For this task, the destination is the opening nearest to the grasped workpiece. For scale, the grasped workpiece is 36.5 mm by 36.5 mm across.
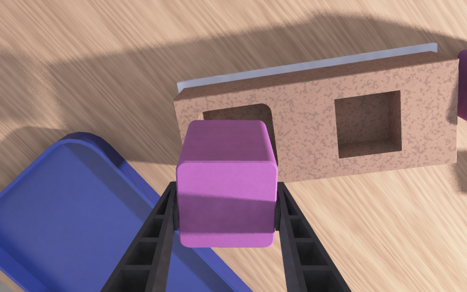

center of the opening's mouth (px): (238, 142)
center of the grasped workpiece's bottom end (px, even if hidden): (227, 155)
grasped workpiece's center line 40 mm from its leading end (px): (226, 194)
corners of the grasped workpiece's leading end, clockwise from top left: (189, 120), (264, 121), (262, 188), (191, 188)
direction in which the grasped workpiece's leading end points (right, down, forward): [0.00, -0.37, 0.93]
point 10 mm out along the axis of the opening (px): (237, 148)
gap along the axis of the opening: 24 mm
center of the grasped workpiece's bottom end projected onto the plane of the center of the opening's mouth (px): (230, 139)
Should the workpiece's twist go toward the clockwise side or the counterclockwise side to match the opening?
counterclockwise
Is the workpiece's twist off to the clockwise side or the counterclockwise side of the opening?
clockwise
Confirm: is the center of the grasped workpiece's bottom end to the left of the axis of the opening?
yes
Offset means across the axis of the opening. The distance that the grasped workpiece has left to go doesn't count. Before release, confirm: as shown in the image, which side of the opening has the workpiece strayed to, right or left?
Left
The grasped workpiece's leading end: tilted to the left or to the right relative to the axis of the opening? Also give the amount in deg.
left, 4.3 degrees
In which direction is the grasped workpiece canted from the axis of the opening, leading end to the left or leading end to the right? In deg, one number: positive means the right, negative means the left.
-4.3
